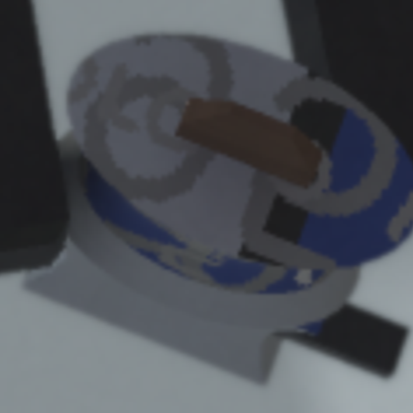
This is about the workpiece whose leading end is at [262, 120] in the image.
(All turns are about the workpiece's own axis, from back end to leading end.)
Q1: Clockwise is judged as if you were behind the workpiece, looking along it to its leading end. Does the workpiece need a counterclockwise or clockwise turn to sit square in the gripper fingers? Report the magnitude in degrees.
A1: Clockwise, 32°
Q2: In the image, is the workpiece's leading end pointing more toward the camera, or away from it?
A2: Toward
